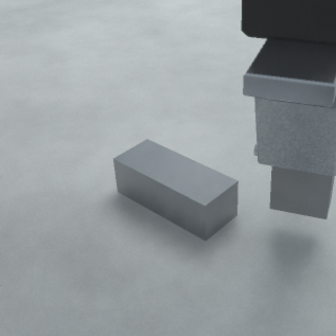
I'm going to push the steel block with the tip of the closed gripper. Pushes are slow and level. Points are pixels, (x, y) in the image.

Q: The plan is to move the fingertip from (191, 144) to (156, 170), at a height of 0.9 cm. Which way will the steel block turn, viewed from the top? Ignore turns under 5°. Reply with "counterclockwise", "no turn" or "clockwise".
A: counterclockwise
